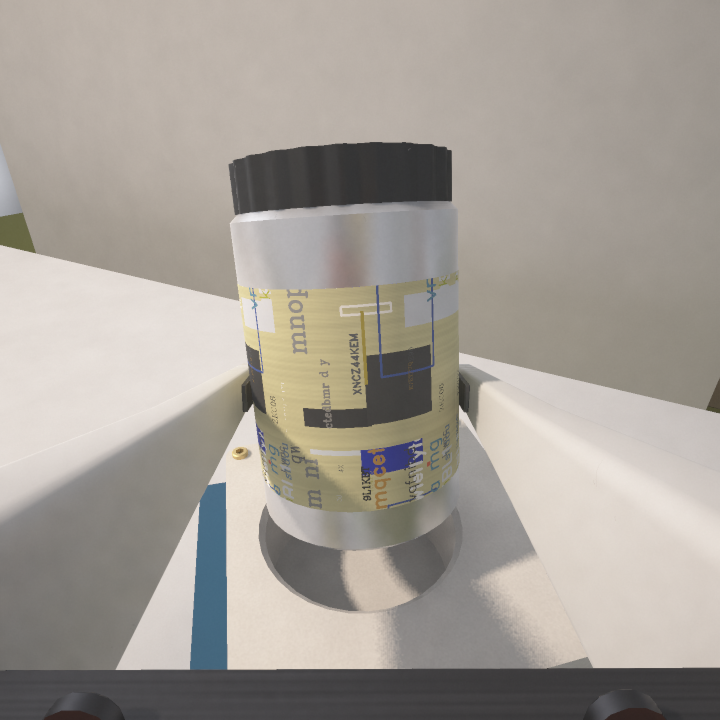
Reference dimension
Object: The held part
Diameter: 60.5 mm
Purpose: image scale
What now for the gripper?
Swing the held part's upper end 4° right and 13° toward the camera, pivoting on its leading end. Then slide it straight in.

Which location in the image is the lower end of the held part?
[362, 492]

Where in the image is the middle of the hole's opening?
[360, 518]

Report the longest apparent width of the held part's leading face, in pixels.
179

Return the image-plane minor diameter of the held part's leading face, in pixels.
98

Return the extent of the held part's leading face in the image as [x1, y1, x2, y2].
[274, 451, 452, 550]

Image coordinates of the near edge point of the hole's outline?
[359, 606]

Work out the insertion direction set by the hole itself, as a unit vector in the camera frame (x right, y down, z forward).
[-0.01, 0.88, 0.48]

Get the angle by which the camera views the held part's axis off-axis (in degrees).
59

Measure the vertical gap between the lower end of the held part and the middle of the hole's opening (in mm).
11.8

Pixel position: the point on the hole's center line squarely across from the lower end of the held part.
[360, 492]

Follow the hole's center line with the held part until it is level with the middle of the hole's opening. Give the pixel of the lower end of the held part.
[362, 518]

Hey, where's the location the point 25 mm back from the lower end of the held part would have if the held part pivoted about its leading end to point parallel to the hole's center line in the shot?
[363, 429]
